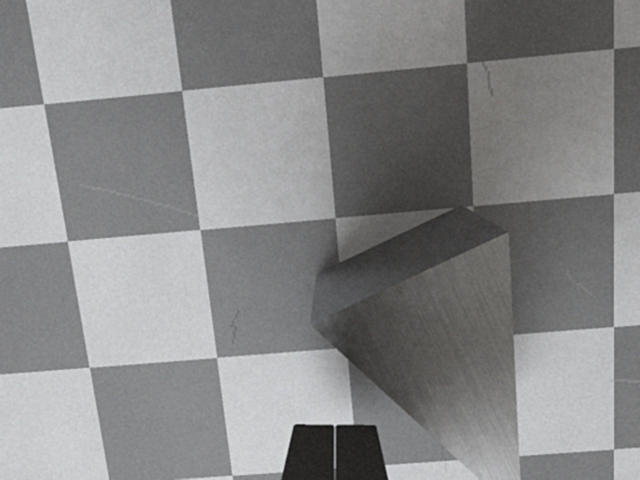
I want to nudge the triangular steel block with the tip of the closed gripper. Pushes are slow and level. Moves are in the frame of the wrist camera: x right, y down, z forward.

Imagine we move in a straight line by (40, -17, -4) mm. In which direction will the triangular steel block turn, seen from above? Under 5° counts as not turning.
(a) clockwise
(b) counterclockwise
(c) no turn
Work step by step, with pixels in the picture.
The push goes from (334, 474) to (555, 391).
In the picture, it goes mostly right.
The center of mass is at (430, 328). Projected to the push's height, it's at (438, 344).
The push's line passes below the center of mass.
Pushing right, below the center of mass, turns it counterclockwise.
Answer: b
